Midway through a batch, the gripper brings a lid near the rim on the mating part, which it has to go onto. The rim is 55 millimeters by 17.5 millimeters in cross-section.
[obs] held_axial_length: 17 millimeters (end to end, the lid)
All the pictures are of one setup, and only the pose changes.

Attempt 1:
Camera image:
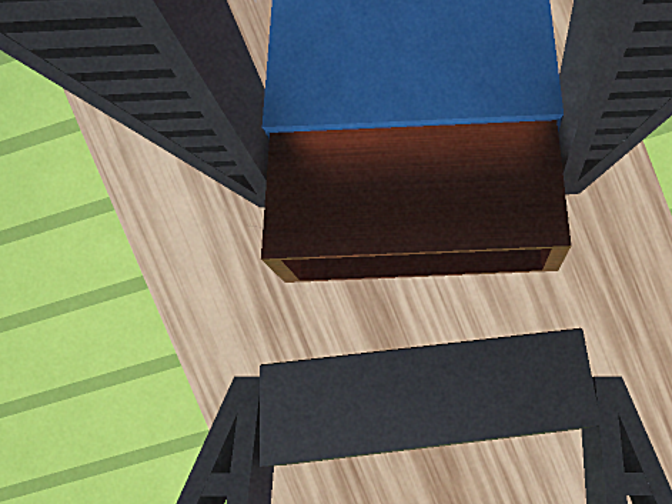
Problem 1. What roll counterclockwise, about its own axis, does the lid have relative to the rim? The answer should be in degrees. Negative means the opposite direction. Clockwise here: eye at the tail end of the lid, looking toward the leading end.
-2

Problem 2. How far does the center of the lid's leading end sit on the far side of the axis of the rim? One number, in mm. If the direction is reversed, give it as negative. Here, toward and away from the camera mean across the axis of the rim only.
10.3
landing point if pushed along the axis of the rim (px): (422, 278)
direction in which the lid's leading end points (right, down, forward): [-0.11, -0.91, 0.39]
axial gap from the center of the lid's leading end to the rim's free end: 14.8 mm

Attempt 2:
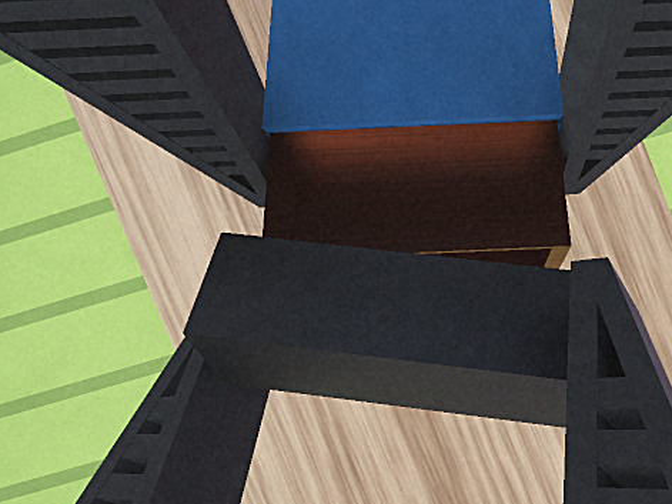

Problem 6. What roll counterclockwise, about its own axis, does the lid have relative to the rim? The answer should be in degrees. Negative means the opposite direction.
0

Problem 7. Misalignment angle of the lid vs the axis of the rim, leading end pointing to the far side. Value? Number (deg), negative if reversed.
13

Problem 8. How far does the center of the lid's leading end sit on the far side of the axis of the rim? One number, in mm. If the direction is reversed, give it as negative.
-15.3
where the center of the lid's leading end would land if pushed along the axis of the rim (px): (410, 241)
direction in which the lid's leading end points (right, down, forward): [0.13, -0.80, 0.59]
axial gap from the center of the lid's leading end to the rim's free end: 7.1 mm

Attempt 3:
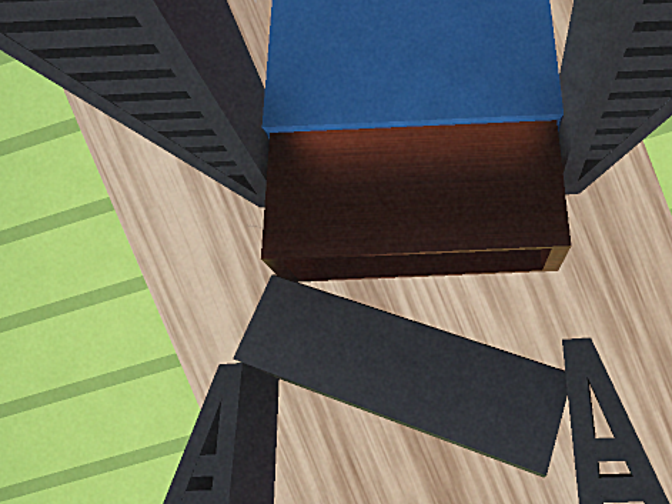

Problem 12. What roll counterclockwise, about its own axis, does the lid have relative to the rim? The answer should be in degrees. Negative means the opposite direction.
6

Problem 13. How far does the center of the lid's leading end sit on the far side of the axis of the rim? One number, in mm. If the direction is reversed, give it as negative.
8.5
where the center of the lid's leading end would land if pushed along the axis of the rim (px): (420, 276)
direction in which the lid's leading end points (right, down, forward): [0.33, -0.87, 0.37]
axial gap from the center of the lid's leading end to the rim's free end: 11.1 mm
